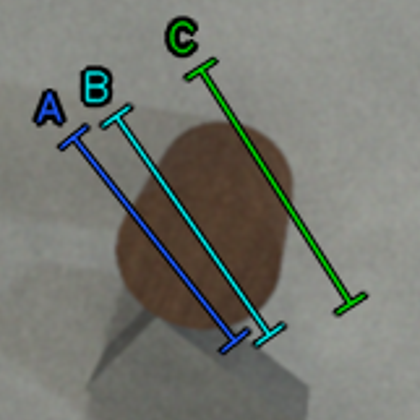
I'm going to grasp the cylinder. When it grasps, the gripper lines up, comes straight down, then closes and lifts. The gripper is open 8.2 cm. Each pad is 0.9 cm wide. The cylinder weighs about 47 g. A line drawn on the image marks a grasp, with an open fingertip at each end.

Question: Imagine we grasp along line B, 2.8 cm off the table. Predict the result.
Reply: It's held firmly, and lifts cleanly.
